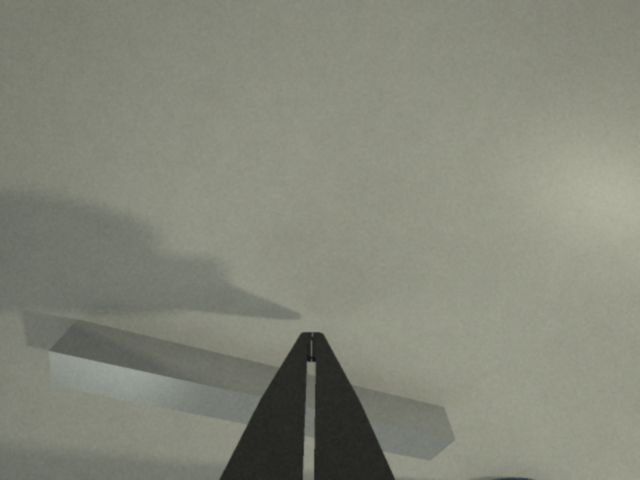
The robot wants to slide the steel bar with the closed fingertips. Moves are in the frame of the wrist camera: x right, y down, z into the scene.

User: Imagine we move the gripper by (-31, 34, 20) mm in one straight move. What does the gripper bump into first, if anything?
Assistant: The steel bar
